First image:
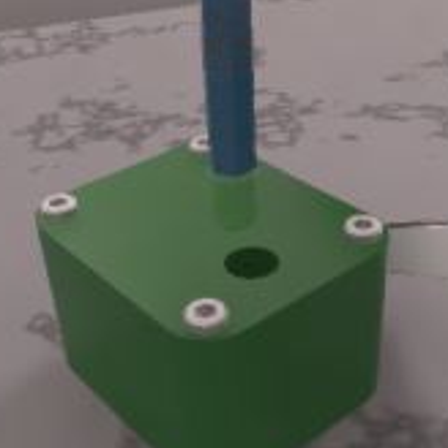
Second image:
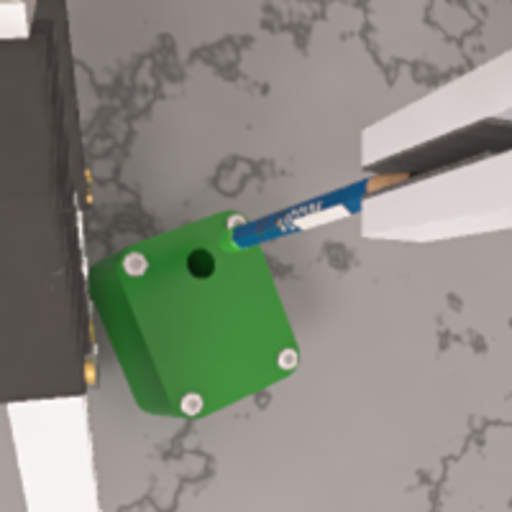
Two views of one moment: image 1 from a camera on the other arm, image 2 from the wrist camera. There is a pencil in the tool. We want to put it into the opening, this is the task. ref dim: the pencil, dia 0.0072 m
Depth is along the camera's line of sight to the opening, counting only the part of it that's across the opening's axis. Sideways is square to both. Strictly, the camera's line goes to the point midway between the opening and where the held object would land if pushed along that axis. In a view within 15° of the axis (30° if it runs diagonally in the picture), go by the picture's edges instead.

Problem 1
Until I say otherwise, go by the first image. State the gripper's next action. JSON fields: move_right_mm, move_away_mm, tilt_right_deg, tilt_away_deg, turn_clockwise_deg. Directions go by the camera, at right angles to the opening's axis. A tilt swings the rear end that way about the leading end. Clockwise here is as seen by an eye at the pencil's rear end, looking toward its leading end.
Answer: {"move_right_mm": 2.2, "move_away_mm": 6.2, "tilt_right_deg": 0, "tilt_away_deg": 0, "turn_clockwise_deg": 0}
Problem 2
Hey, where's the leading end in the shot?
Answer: (235, 221)
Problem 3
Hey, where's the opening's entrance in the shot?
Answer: (251, 262)
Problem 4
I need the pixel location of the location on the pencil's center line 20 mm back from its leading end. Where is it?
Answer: (229, 96)
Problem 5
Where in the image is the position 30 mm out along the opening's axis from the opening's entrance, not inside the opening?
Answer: (244, 91)
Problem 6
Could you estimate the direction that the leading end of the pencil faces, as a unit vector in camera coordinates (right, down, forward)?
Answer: [0.04, 0.81, 0.58]
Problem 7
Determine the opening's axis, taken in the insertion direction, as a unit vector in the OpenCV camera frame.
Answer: [0.04, 0.81, 0.58]
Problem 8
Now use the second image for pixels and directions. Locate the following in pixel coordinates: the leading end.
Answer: (229, 241)
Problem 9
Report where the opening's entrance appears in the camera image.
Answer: (201, 263)
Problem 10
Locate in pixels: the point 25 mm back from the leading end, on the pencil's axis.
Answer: (267, 228)
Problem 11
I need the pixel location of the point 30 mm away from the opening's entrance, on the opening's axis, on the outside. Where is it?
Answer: (242, 251)
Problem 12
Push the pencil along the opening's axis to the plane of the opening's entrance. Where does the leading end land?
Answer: (213, 246)
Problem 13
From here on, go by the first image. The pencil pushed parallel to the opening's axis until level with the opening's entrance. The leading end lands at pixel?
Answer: (239, 285)
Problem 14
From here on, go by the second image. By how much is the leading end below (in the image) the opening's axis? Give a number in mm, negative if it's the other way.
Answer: -4
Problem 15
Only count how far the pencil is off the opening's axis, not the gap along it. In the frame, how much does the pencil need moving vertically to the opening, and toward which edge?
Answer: 4 mm, toward the bottom edge
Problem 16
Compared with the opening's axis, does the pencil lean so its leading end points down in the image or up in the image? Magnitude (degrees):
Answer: 0°
